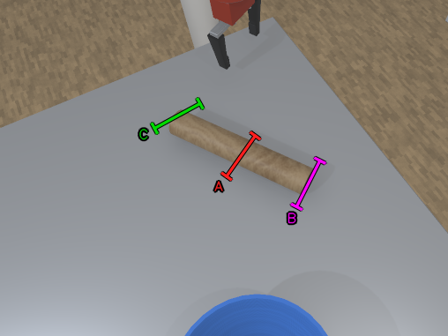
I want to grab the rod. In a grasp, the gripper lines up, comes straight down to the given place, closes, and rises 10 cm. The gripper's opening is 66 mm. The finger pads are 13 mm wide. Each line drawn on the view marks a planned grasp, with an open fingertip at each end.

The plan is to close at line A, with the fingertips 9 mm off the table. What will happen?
It's held firmly, and lifts cleanly.
